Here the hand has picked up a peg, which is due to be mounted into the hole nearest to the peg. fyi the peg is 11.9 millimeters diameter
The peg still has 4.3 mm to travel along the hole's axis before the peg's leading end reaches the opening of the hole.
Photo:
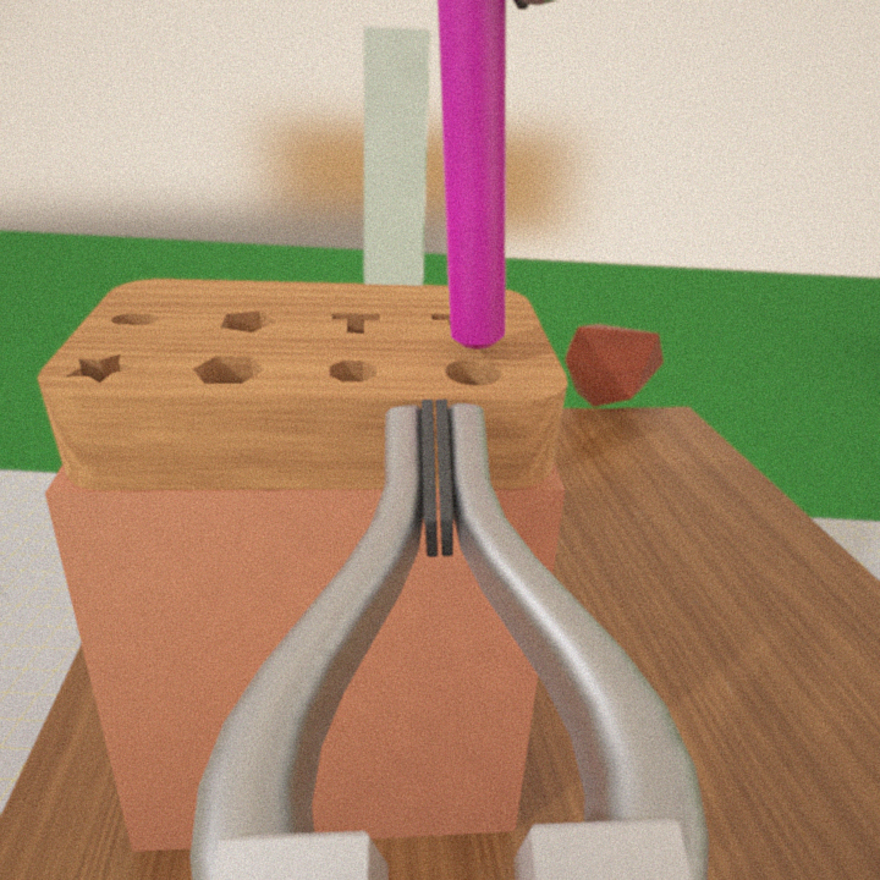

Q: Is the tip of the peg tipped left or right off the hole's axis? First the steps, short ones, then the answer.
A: Tip at (477, 341)
50 mm back along its center line: (473, 86)
If it were straight, that would be at (501, 87)
The difference has a component of 28.1 px left
At about 5.55 px/mm, that's 28.1 / 5.55 = 5.1 mm
Its rear end leans asin(5.1 / 50) = 6° that way, so its tip points right
So: Right
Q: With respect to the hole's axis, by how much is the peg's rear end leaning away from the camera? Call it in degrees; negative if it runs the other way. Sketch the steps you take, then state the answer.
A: If it were straight, the peg would be seen about 65° from end-on
It's seen about 66° from end-on
Its rear end leans 66 - 65 = 1° away from the camera, so its tip points toward the camera
So: 1
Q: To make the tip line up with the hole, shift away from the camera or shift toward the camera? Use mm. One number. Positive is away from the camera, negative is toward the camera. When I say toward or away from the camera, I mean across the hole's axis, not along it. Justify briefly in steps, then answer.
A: Tip at (477, 341), hole at (473, 372)
Gap along the axis ≈ 4.3 mm
Pushed straight in, it lands at (476, 359)
Its miss has a component of 13.1 px away from the camera
Scale that way ≈ 2.05 px/mm
Offset = 13.1 / 2.05 = 6.4 mm
So: -6.4
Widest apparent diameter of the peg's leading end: 36 px
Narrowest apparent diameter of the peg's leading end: 15 px
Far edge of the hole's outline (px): (474, 359)
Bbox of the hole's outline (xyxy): [444, 359, 501, 385]
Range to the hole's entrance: 14.9 cm
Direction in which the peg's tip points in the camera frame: [0.05, 0.85, 0.53]
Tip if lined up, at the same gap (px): (474, 354)
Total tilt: 6°
